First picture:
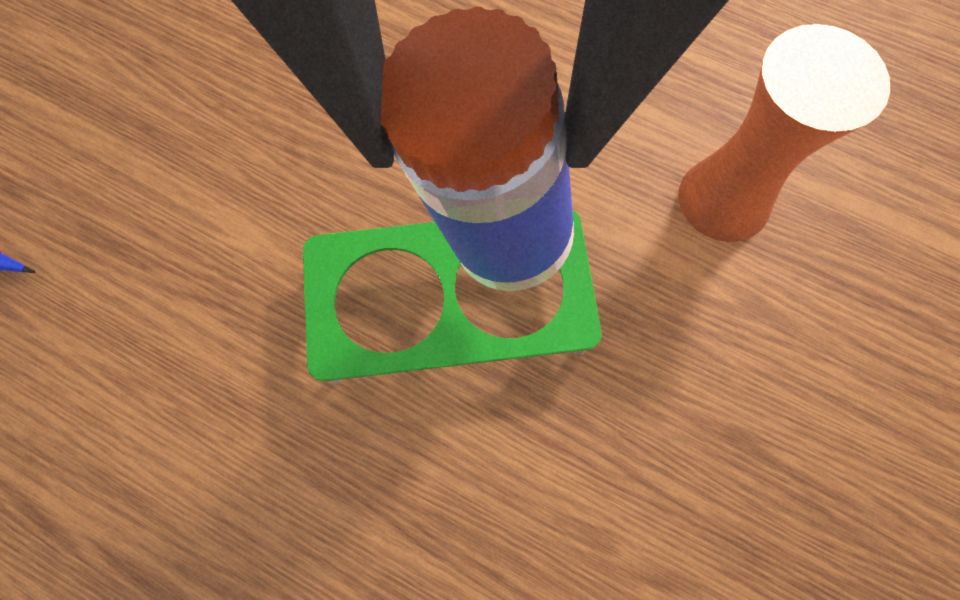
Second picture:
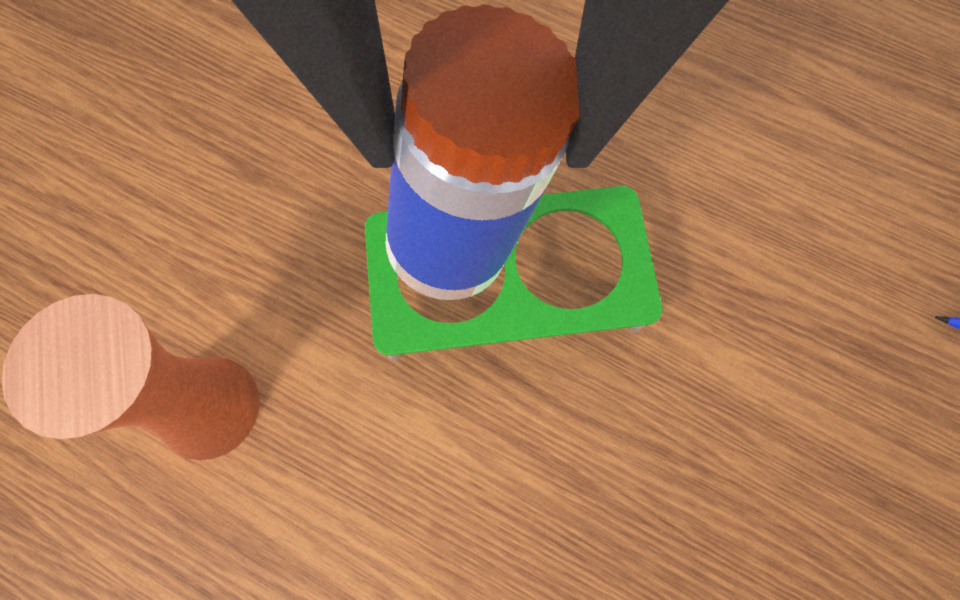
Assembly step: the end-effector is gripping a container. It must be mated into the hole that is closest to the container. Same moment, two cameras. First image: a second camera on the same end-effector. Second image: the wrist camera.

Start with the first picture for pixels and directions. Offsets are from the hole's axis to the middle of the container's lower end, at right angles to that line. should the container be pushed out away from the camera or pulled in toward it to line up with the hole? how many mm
pulled in toward the camera, 5.2 mm

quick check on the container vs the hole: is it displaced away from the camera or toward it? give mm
away from the camera, 5.2 mm

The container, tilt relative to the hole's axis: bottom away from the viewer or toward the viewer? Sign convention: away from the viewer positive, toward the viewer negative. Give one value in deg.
3

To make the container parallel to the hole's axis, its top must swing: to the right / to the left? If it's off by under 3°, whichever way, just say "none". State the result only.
Right

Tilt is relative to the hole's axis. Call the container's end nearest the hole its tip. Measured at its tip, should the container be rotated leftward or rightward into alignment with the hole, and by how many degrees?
Leftward, 10°
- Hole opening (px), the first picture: [509, 285]
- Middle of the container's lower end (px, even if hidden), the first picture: [513, 235]
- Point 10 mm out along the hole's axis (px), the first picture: [510, 277]
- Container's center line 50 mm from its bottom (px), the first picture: [493, 173]
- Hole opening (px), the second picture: [450, 270]
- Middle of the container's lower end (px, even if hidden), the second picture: [446, 244]
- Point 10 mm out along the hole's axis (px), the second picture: [449, 262]
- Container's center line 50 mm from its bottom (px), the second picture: [466, 175]
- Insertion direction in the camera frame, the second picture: [0.00, 0.30, 0.95]
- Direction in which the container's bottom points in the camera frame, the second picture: [-0.17, 0.33, 0.93]
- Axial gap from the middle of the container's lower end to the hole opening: 41.9 mm
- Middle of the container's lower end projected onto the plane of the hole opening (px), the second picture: [451, 282]
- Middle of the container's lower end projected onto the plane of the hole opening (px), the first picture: [508, 273]
